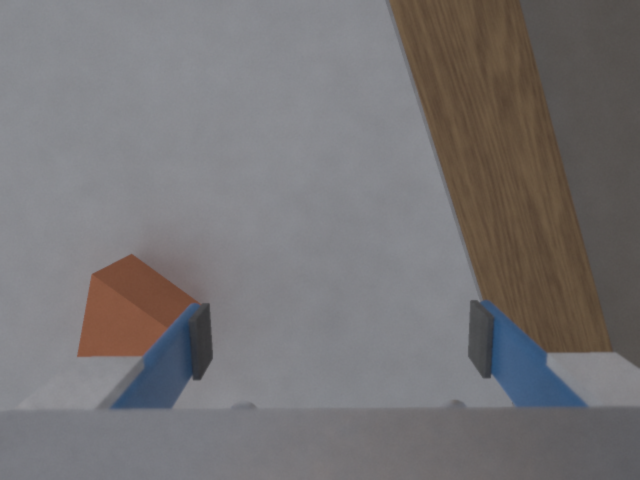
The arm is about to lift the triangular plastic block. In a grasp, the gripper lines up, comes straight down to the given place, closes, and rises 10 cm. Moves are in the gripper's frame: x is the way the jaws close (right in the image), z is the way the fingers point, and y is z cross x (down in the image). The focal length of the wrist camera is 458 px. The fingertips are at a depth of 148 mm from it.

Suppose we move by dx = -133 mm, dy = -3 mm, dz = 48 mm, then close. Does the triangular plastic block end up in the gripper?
No

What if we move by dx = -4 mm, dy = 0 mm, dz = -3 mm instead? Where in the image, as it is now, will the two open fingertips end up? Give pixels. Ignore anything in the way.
[198, 335] and [459, 332]

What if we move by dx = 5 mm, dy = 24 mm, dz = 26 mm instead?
[243, 362] and [458, 361]

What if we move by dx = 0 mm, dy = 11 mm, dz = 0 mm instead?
[213, 362] and [467, 361]

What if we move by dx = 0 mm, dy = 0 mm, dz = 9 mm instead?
[218, 321] and [461, 318]
